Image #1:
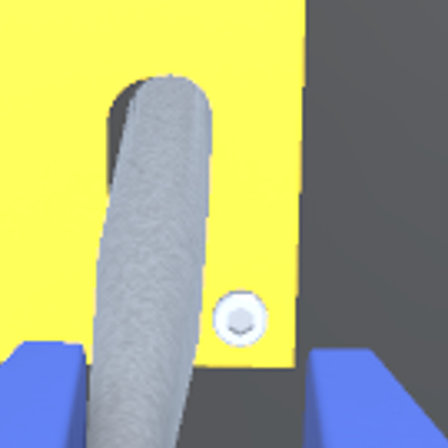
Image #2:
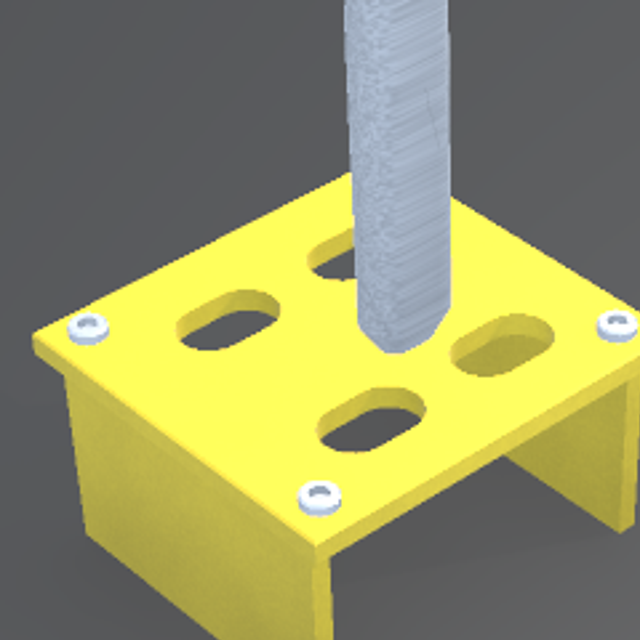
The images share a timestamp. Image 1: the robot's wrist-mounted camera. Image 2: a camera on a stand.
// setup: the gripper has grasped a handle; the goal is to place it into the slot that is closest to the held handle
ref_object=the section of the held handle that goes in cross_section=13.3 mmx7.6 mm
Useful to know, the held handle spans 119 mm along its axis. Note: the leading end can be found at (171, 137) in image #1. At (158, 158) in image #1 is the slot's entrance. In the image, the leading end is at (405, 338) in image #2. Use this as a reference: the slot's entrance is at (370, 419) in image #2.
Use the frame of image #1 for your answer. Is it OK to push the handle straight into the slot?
Not yet. Shift the handle 0.15 cm to the left and 0.49 cm toward the bottom of the picture. Then slide it straight in.
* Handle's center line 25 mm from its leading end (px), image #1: (160, 213)
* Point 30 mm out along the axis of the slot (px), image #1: (147, 250)
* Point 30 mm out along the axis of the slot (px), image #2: (364, 224)
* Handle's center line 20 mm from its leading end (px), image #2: (401, 204)
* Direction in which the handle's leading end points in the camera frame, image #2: [0.03, 0.70, 0.72]
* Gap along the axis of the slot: 1.12 cm
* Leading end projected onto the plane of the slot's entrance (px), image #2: (407, 408)
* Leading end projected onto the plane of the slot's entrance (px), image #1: (174, 107)
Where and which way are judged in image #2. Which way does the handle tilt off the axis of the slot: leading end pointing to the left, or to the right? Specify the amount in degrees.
0°
